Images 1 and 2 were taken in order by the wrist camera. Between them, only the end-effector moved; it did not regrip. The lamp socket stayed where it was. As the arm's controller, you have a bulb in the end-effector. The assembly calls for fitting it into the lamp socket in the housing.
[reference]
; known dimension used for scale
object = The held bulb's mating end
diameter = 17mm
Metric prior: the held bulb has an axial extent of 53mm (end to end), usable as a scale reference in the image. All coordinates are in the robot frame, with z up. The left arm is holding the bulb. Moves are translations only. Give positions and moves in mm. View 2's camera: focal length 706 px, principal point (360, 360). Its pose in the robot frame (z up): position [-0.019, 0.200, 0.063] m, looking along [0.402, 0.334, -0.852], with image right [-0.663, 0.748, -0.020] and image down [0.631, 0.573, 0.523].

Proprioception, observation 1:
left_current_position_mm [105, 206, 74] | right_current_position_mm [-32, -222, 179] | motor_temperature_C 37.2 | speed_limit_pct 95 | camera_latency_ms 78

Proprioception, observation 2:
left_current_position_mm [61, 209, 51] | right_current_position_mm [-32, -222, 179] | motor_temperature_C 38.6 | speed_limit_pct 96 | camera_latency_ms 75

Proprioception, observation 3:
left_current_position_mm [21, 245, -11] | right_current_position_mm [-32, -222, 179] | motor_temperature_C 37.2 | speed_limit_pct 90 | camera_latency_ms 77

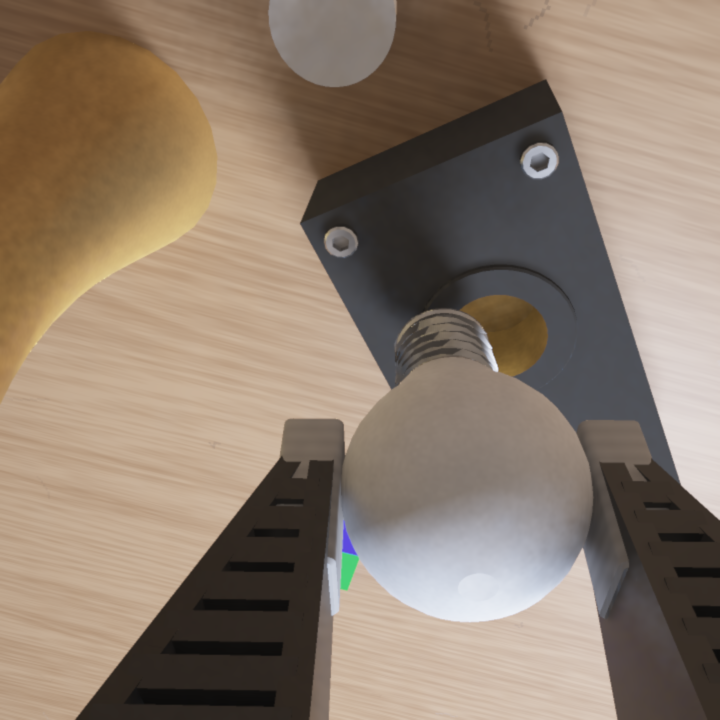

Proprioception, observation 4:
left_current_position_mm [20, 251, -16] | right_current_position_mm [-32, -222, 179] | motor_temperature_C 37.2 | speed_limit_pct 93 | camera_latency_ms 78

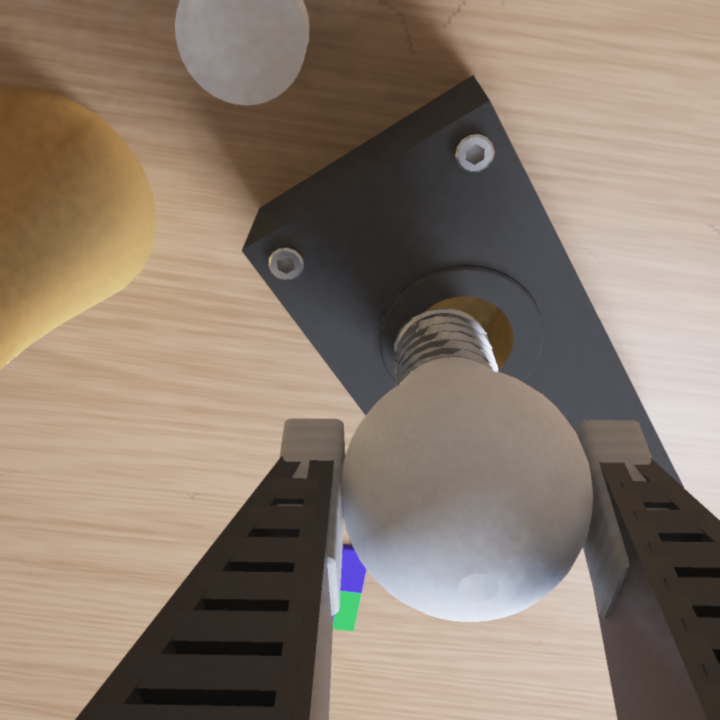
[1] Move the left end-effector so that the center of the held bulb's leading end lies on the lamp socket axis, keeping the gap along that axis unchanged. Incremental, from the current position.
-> [-3, 3, 0]
